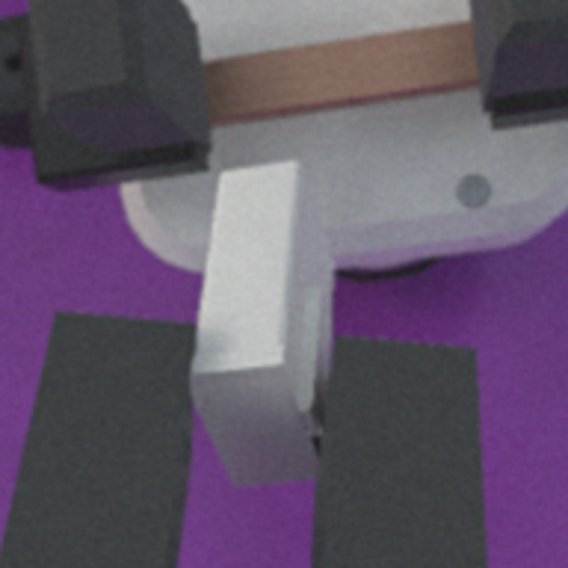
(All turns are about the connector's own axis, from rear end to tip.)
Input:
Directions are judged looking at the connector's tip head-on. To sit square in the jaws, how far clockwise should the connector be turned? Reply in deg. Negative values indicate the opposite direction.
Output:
-18
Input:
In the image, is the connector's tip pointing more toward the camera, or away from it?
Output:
Away
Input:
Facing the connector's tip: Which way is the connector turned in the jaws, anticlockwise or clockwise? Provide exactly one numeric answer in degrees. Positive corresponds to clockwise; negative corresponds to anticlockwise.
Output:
18
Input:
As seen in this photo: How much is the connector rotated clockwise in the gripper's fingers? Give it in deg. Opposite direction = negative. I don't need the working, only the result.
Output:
-18
